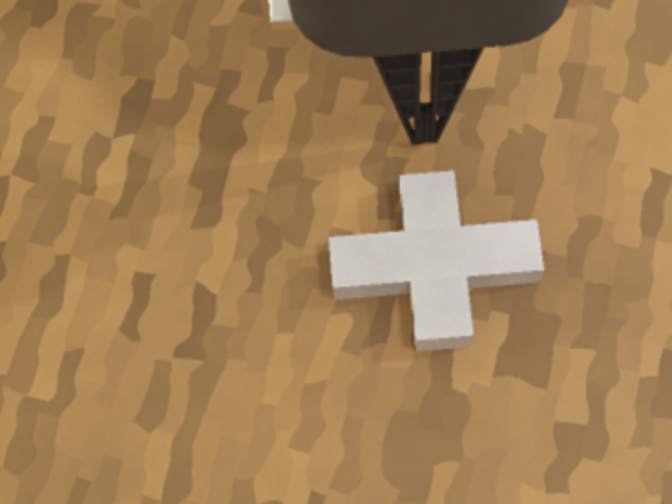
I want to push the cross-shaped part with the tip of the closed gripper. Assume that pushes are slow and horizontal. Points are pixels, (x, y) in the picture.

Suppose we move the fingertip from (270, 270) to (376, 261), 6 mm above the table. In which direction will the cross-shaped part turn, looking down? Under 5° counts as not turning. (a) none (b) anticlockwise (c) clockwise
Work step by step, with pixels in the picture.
In the picture, it goes mostly right.
The center of mass is at (435, 259).
The push's line passes through the center of mass.
Pushing right, through the center of mass, slides it with almost no turn.
Answer: a
